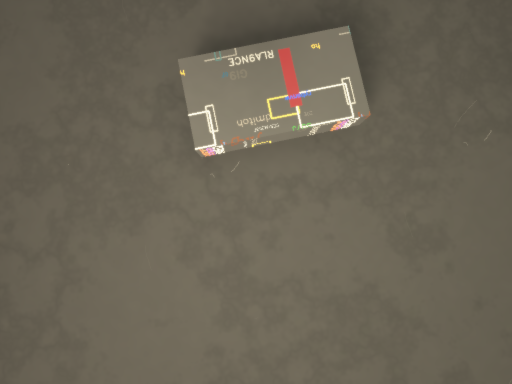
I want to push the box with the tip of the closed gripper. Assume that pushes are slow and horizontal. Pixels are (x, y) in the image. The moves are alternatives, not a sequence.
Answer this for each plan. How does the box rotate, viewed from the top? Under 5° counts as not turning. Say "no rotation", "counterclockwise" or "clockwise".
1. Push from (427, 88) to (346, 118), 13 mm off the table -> clockwise
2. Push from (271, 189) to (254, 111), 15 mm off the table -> clockwise
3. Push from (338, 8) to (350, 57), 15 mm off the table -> clockwise
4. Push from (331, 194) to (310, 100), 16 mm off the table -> counterclockwise
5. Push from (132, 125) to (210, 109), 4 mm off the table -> no rotation
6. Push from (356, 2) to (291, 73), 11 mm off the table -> clockwise
